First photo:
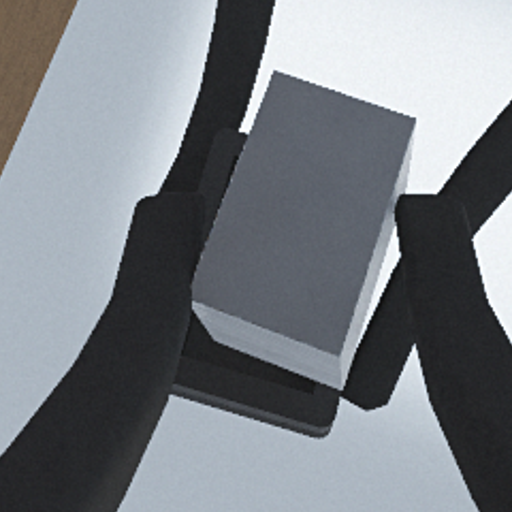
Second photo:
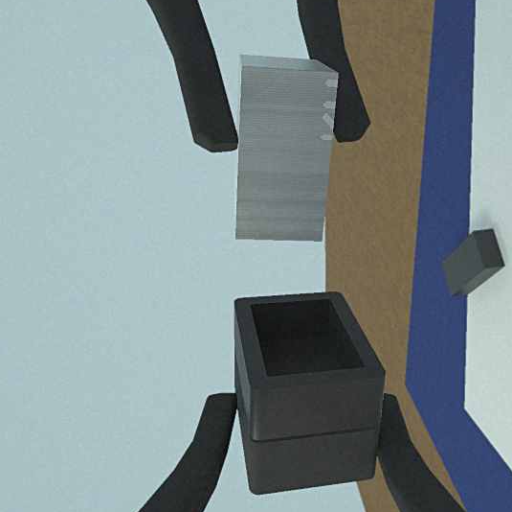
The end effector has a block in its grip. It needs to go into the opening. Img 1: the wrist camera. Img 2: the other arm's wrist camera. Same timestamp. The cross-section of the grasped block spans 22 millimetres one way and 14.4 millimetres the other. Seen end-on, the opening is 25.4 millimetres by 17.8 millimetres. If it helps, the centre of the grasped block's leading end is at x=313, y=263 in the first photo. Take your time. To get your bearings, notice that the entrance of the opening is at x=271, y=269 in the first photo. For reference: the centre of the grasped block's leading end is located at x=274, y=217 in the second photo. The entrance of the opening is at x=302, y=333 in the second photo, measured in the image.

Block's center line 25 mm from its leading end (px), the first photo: x=305, y=210
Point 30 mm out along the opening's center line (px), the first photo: x=266, y=219
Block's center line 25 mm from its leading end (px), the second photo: x=282, y=76
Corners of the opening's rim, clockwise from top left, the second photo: x=249, y=304, x=329, y=298, x=365, y=367, x=267, y=376
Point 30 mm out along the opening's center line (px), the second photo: x=308, y=187
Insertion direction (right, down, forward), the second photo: [-0.04, 0.93, 0.36]
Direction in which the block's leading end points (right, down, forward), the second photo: [-0.08, 0.93, 0.35]
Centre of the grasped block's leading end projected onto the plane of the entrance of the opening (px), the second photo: x=272, y=330
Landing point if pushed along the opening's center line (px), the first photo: x=311, y=297
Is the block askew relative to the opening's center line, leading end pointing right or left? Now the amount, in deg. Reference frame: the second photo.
Left, 2.3°
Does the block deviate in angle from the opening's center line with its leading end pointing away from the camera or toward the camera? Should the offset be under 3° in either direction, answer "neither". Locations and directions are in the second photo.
neither
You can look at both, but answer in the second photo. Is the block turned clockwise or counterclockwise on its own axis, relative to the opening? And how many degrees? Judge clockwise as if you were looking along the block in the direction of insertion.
Clockwise, 4.7°
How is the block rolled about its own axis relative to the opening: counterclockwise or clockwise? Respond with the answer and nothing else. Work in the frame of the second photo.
Clockwise
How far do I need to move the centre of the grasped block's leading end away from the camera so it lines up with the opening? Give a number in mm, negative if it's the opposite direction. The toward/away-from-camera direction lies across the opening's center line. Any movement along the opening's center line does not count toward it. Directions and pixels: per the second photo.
-0.8
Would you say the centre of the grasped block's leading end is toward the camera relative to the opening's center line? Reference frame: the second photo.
No
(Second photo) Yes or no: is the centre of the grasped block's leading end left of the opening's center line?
Yes
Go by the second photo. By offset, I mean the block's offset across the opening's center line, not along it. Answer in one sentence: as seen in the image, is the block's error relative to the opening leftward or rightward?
Its error is leftward.
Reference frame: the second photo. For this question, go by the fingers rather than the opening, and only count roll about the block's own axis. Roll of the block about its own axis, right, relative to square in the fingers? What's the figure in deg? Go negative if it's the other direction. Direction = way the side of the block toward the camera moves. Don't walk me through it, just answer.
-19.8
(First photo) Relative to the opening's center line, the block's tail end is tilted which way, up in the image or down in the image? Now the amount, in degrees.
Up, 0.7°
